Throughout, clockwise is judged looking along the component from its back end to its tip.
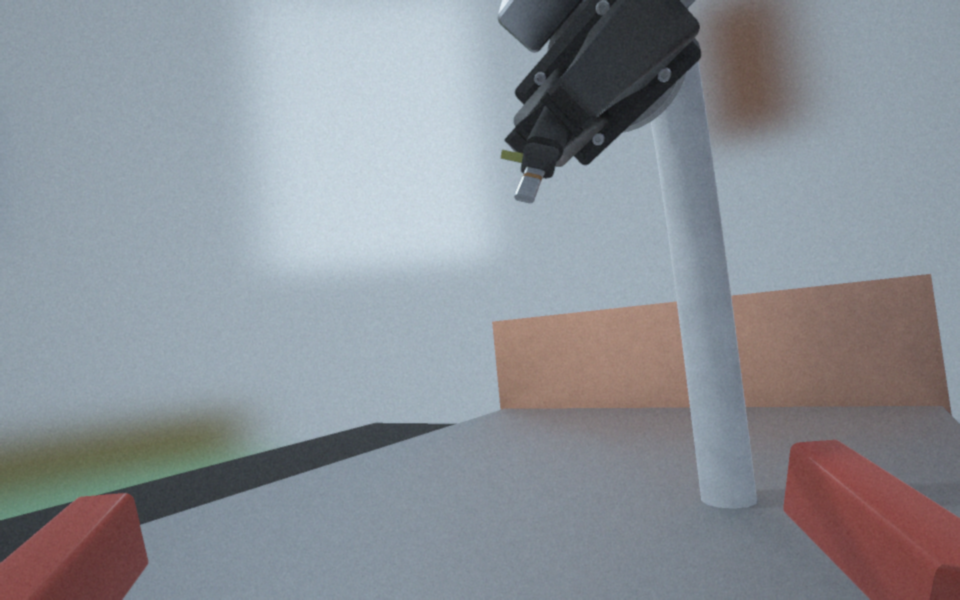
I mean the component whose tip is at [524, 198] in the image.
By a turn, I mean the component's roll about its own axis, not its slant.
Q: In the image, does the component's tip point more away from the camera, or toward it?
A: Toward

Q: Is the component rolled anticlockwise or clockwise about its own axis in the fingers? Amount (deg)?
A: Clockwise, 32°
